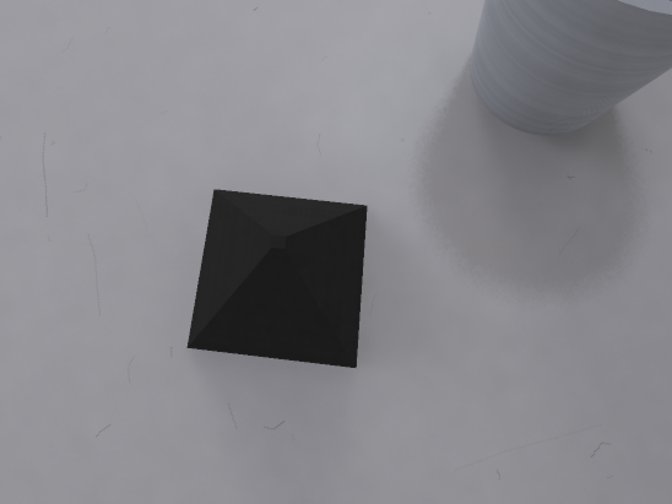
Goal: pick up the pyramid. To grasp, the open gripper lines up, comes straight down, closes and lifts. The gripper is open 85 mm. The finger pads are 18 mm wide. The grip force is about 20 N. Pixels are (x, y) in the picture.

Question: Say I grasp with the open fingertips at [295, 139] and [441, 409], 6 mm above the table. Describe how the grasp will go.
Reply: It slips out of the fingers as they lift.
